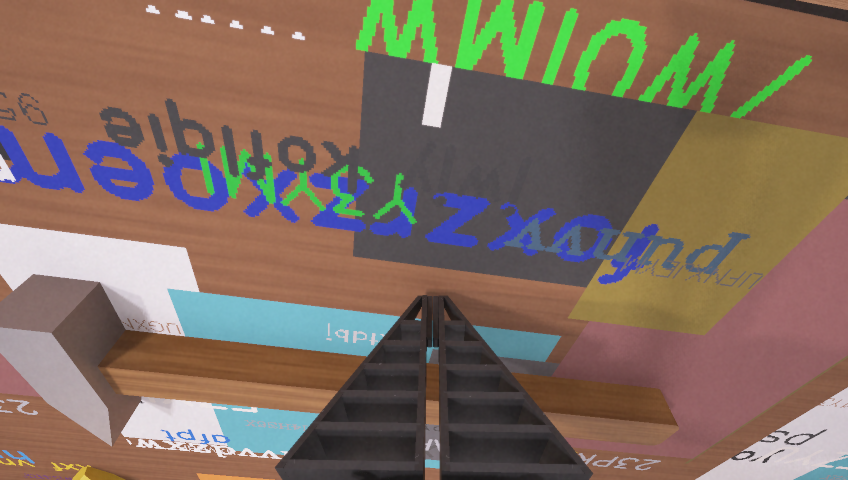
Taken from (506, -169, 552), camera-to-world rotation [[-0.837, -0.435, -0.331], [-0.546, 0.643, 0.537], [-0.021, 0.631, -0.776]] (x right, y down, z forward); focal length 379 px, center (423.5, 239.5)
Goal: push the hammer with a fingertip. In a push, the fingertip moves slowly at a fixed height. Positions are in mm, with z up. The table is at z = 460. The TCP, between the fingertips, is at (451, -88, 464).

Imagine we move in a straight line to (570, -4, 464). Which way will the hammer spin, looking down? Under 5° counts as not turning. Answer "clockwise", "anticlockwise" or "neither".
anticlockwise

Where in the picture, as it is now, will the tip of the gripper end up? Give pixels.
(26, 304)

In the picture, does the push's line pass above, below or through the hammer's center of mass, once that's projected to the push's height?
Above it
